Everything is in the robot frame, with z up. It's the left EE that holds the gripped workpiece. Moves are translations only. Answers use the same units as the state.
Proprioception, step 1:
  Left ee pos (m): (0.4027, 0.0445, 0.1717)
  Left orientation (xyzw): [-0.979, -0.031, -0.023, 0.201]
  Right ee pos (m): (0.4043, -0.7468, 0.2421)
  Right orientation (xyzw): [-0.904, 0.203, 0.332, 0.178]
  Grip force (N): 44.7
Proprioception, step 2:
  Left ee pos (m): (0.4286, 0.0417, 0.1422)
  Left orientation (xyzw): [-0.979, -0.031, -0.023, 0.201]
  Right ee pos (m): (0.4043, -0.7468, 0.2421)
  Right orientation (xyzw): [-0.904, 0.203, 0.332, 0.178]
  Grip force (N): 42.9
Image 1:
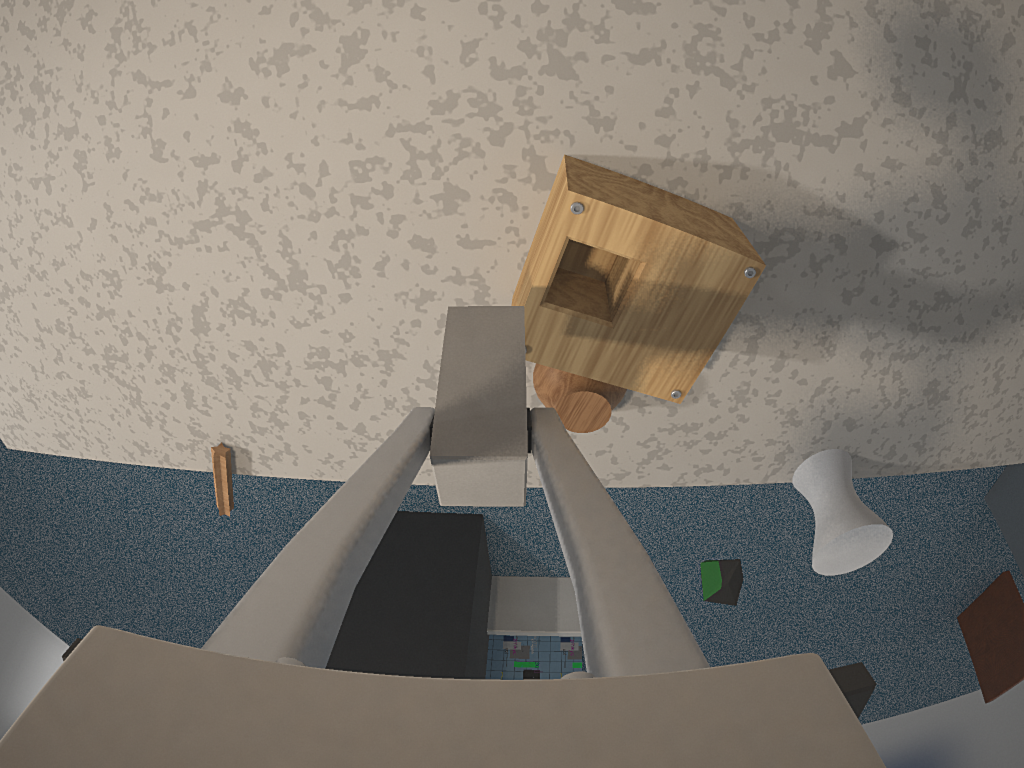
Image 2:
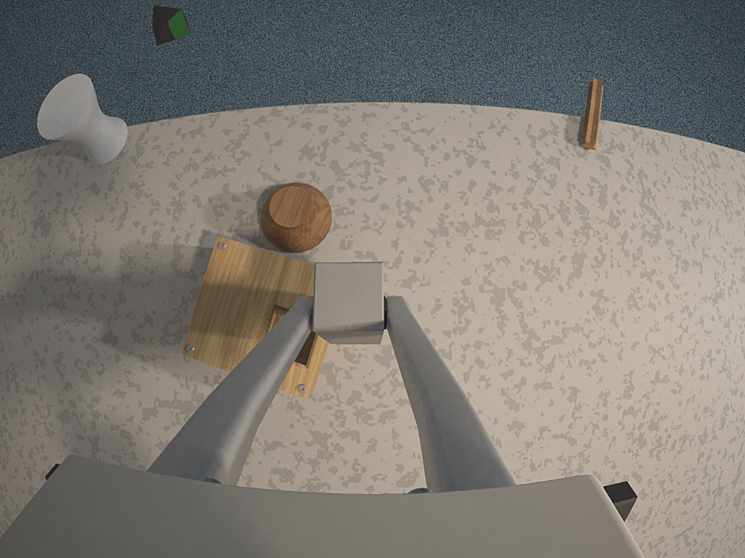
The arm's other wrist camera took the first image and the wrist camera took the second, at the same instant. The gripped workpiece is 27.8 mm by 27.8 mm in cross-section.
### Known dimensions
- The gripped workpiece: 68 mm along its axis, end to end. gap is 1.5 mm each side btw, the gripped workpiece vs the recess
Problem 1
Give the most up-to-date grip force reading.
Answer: 42.9 N

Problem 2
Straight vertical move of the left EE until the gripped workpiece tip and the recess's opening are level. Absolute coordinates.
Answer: (0.4286, 0.0417, 0.1186)

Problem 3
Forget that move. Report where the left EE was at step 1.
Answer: (0.4027, 0.0445, 0.1717)
